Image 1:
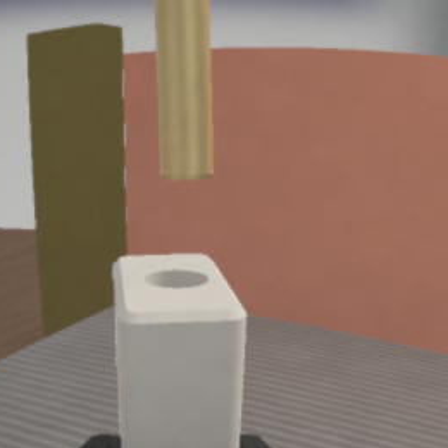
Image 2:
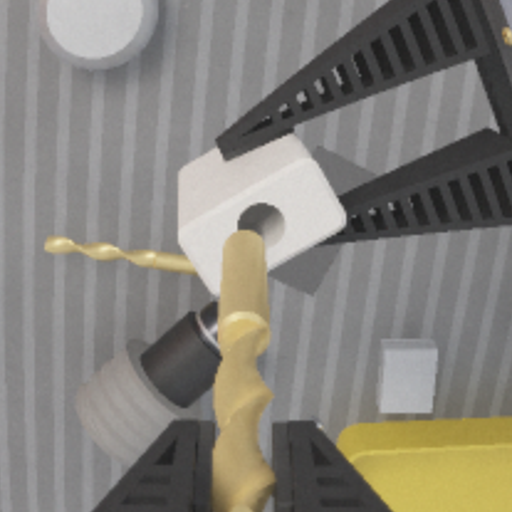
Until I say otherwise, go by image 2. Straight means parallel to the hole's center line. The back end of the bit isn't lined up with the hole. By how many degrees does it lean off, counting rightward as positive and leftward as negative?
-4°

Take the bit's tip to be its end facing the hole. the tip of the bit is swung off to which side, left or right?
right

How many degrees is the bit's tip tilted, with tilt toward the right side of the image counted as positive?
4°

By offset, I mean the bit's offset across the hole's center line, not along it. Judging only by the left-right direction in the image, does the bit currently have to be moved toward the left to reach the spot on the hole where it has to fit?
No

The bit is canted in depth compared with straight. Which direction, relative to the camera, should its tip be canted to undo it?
Away from the camera

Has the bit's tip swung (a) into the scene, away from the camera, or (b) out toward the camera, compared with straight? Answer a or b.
b

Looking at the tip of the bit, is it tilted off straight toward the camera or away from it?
Toward
